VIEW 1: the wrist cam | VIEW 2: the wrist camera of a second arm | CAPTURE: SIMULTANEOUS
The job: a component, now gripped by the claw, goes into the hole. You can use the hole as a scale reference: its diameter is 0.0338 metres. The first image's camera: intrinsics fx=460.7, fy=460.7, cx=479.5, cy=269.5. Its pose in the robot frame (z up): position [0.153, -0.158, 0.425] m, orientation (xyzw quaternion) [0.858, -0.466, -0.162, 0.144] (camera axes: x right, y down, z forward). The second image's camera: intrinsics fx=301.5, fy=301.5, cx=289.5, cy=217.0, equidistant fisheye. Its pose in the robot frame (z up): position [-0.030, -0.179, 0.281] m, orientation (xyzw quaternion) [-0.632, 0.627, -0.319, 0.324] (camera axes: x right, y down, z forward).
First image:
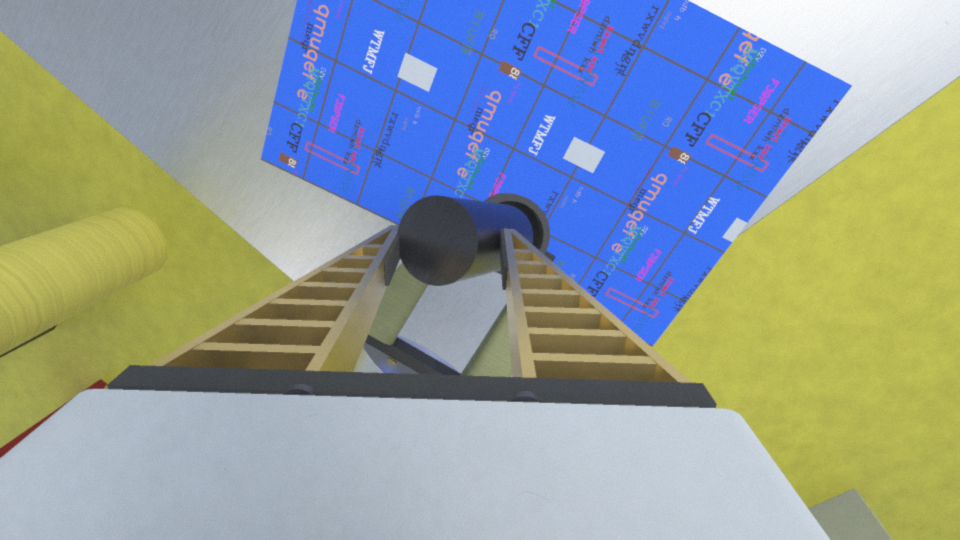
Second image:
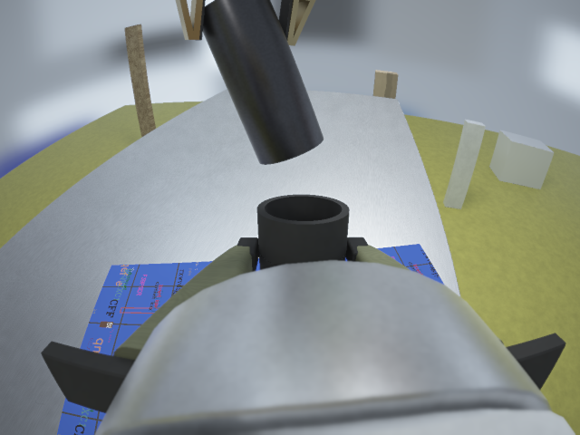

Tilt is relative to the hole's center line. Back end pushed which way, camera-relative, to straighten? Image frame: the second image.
Away from the camera.
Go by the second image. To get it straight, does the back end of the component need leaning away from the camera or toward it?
Away from the camera
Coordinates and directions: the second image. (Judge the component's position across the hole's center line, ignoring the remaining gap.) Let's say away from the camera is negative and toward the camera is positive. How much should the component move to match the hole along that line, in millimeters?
-0.9 mm
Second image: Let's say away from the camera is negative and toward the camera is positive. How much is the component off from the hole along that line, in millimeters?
+0.9 mm
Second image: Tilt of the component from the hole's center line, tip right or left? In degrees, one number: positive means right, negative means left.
20.5
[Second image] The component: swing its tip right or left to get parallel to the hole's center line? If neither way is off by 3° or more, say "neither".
left
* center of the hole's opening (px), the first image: (509, 235)
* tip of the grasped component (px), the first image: (502, 236)
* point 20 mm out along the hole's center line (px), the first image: (512, 239)
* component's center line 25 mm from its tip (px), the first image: (481, 237)
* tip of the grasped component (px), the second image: (291, 149)
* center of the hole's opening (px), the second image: (303, 207)
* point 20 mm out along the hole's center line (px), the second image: (303, 161)
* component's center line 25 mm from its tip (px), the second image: (268, 92)
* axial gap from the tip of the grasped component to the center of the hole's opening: 25.5 mm
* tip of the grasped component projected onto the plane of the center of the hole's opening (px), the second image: (290, 207)
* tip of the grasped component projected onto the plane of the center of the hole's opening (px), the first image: (499, 230)
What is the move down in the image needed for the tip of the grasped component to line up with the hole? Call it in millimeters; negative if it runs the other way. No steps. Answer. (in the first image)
2.2
